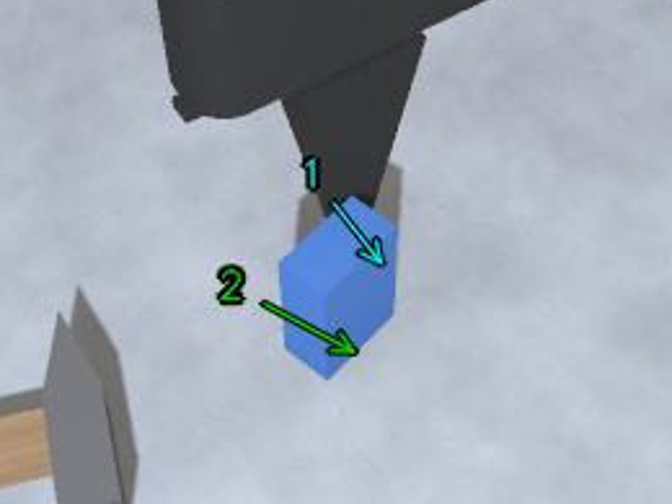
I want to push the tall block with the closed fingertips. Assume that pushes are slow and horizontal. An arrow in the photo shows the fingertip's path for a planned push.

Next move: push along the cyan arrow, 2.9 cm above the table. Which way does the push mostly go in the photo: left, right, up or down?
down

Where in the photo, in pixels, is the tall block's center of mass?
[339, 289]

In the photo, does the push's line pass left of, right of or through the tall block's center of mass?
Right of it

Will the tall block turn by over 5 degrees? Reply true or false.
true
